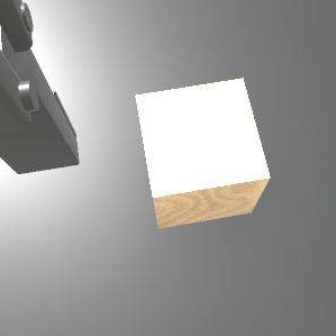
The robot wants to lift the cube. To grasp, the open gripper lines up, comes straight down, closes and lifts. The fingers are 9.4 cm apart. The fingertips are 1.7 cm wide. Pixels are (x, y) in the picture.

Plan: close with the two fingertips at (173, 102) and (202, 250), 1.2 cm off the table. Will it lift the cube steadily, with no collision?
Yes
